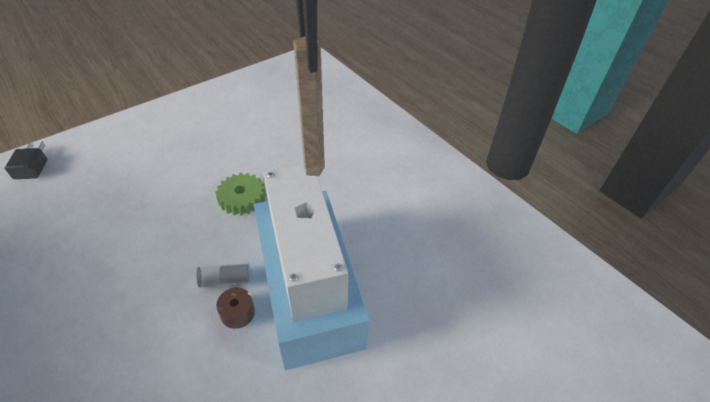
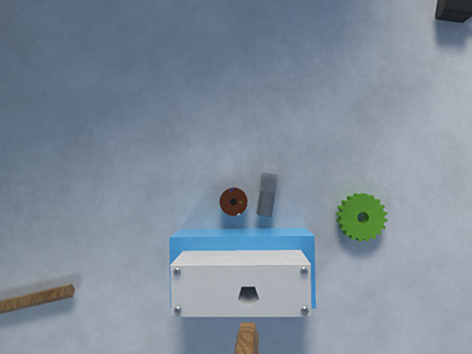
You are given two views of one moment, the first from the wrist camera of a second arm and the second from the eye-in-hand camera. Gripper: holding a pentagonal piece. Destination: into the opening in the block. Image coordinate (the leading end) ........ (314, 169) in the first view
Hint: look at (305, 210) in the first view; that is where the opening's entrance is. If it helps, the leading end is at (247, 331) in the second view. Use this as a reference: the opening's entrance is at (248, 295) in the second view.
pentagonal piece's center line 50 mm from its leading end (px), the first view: (310, 113)
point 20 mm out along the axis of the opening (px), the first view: (303, 192)
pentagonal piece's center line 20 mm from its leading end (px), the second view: (246, 346)
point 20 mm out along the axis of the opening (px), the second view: (248, 305)
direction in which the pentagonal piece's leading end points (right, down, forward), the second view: [0.09, 0.01, 1.00]
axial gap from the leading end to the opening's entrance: 41.4 mm
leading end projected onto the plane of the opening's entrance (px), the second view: (248, 306)
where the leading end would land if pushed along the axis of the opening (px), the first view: (316, 208)
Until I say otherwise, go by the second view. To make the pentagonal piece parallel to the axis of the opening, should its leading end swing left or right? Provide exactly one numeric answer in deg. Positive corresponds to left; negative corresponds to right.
2.7
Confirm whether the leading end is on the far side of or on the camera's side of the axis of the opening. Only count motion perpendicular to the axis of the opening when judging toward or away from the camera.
far side
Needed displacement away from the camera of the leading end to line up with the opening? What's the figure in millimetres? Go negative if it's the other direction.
-8.7
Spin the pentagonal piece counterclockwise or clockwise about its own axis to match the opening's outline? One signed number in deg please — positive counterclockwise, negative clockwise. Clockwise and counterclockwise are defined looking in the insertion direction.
1.0
